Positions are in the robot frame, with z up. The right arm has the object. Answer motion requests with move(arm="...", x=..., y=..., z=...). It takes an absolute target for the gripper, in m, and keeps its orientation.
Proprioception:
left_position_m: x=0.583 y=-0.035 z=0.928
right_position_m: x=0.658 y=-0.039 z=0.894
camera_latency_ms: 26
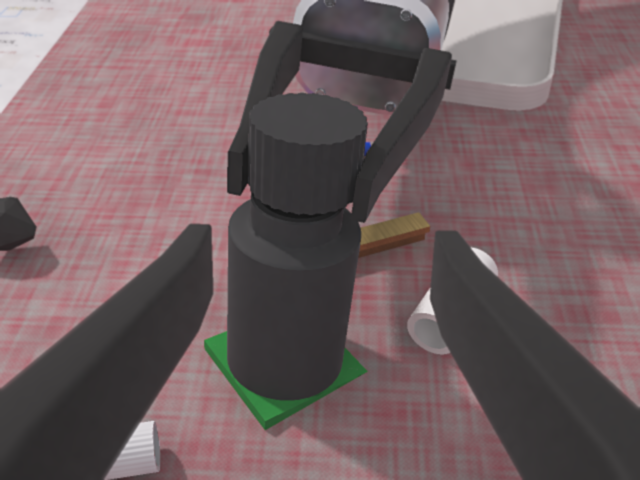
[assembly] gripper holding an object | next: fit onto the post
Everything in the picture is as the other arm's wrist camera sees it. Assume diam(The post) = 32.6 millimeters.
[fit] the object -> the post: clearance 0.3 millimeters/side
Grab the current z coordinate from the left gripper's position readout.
0.928 m
